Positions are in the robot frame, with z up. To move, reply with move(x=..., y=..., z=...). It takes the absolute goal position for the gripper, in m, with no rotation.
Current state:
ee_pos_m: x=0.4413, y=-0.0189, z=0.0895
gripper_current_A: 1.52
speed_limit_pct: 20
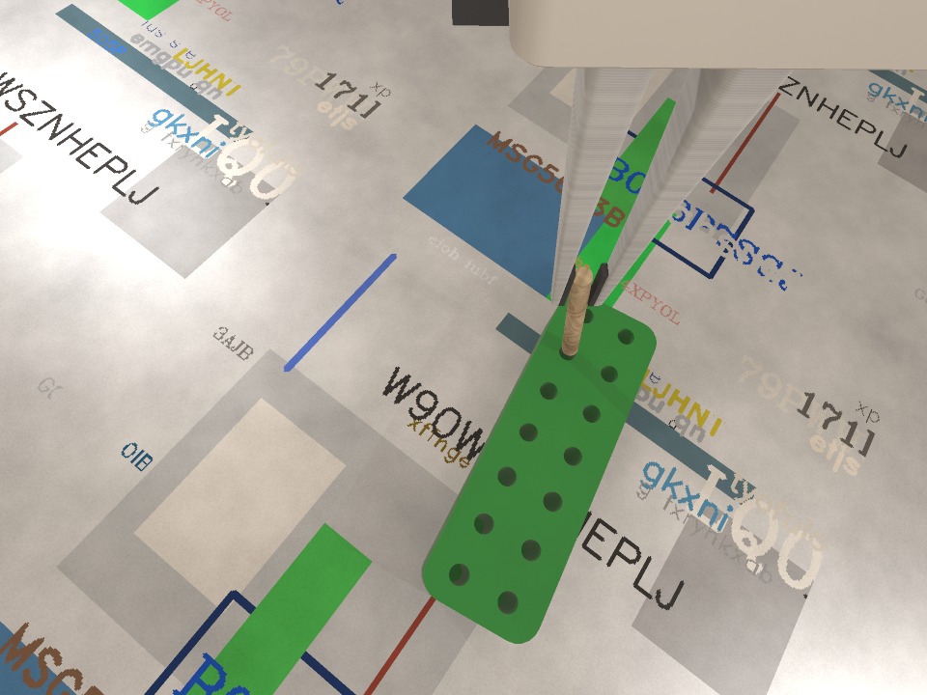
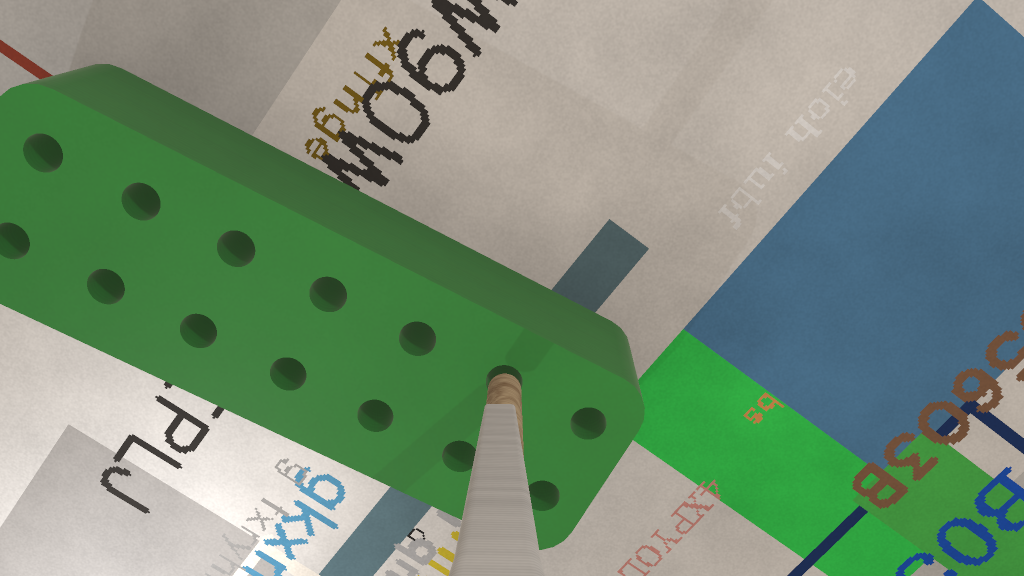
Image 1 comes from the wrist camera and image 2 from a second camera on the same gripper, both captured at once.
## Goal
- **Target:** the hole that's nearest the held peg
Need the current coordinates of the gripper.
x=0.4413, y=-0.0189, z=0.0895
